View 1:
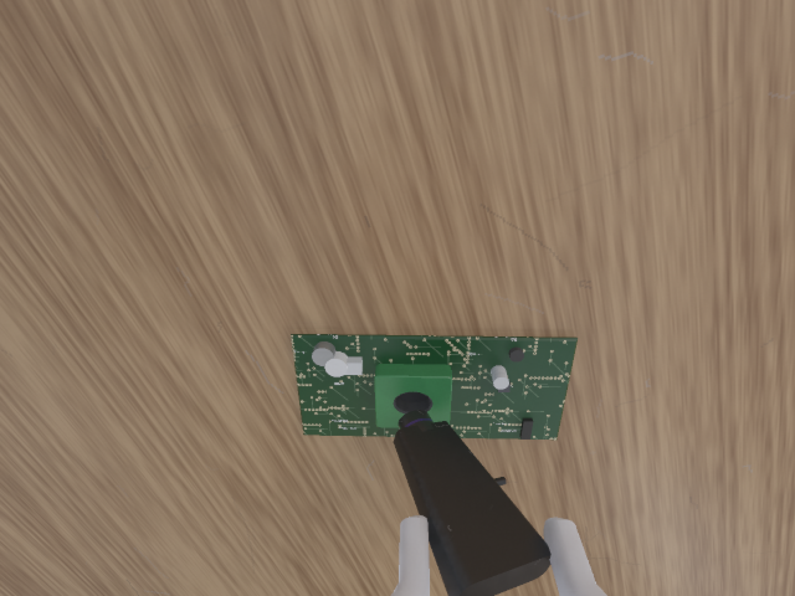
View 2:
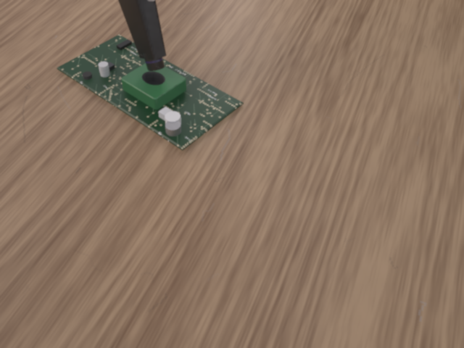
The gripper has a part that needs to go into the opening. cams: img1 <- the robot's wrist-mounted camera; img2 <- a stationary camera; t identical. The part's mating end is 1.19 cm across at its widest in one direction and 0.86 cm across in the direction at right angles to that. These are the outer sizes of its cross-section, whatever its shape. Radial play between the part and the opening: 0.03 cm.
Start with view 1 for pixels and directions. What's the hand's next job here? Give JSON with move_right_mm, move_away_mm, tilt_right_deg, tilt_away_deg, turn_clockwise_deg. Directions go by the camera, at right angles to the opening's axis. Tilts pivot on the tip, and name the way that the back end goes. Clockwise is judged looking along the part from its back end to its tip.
{"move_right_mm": 0.0, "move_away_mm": -2.7, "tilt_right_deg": -25, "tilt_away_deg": -9, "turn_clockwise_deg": -14}

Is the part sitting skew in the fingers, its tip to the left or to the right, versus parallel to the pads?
Left

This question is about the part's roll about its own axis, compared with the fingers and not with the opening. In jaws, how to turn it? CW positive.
-16.3°
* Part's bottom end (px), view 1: (413, 418)
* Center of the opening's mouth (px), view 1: (413, 403)
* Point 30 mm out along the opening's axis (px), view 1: (413, 471)
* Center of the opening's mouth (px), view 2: (153, 78)
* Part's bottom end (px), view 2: (156, 68)
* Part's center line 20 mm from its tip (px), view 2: (145, 29)
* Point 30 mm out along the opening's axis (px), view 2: (147, 27)
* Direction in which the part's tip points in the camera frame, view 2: [0.22, 0.89, 0.41]
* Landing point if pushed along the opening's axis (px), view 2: (157, 75)
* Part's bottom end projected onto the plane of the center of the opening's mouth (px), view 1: (413, 409)

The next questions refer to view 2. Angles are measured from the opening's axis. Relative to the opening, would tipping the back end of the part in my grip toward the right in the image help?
Yes

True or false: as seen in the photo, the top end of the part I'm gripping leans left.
True
